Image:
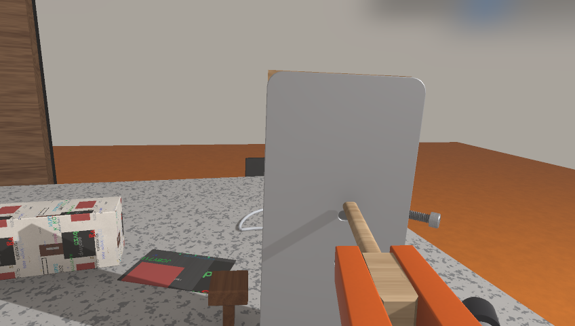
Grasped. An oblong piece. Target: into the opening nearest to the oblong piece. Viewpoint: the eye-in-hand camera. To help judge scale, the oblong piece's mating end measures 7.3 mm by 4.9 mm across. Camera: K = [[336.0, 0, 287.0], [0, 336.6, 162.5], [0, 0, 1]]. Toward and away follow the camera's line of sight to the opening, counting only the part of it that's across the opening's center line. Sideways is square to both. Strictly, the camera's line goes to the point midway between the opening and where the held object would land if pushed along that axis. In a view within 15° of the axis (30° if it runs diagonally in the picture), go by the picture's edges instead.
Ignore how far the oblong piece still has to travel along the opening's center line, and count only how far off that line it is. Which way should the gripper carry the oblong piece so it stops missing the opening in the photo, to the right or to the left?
It should carry it to the left.

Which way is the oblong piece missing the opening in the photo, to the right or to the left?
It's missing it to the right.

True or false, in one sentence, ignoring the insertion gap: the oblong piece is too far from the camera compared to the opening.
False, it is not too far from the camera.

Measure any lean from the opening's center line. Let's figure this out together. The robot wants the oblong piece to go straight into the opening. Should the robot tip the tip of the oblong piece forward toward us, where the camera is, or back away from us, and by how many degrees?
Forward toward us, 2 degrees.

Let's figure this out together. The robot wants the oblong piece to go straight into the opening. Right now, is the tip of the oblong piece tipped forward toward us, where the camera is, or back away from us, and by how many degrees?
Back away from us, 2 degrees.

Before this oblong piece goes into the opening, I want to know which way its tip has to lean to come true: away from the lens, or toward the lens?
Toward the lens
